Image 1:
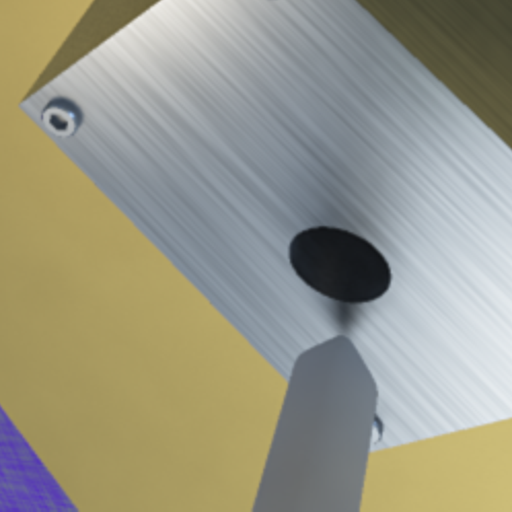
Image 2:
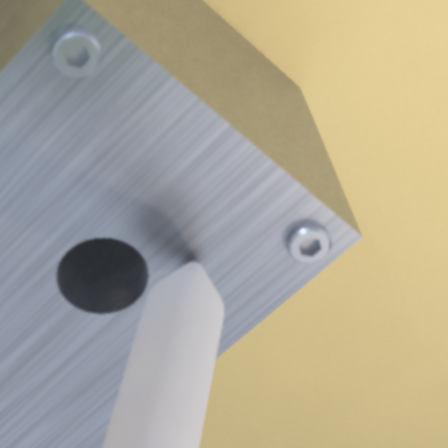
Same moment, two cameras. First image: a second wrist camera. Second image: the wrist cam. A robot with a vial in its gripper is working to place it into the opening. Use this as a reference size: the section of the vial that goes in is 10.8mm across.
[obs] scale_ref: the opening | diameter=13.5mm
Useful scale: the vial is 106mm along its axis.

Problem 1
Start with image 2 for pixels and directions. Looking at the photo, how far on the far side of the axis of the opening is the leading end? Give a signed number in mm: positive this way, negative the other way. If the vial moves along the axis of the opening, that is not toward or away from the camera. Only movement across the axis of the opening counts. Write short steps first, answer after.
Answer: Image 2: leading end at (193, 269), opening at (102, 276)
Image 1: leading end at (343, 343), opening at (338, 265)
Let g be the gap along the axis, d the offset away from image 2's camera, and s the offset to the right in image 2
s ≈ 13.2 mm
In image 2 it looks -0.4 mm out along the axis: 0.56 g + 0.82 d - 0.06 s = -0.4
In image 1 it looks 2.9 mm across the axis (right is positive): -0.98 d + 0.17 s = 2.9
Solving: g = 1.7 mm, d = -0.7 mm
Final answer: -0.7

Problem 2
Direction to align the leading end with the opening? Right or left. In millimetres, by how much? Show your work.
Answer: Leading end at (193, 269), opening at (102, 276)
Gap along the axis ≈ 1.6 mm
Pushed straight in, it lands at (192, 263)
Its miss has a component of 91.2 px right
Scale that way ≈ 6.91 px/mm
Offset = 91.2 / 6.91 = 13.2 mm
Final answer: left, 13.2 mm

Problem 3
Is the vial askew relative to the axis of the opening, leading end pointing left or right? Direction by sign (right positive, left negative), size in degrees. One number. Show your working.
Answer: Leading end at (193, 269)
30 mm back along its center line: (161, 404)
If it were straight, that would be at (217, 408)
The difference has a component of 55.2 px left
At about 8.32 px/mm, that's 55.2 / 8.32 = 6.6 mm
Its back end leans asin(6.6 / 30) = 13° that way, so its leading end points right
Final answer: +13

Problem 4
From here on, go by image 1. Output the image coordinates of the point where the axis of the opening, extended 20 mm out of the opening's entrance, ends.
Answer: (313, 370)

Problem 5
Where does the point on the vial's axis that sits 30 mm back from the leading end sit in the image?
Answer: (312, 482)

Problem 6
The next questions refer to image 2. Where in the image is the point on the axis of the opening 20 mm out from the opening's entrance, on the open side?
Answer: (106, 362)

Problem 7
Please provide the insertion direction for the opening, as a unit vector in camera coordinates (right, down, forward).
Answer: [0.00, -0.56, 0.83]

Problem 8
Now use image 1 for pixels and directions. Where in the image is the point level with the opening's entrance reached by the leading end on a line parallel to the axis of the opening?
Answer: (345, 335)
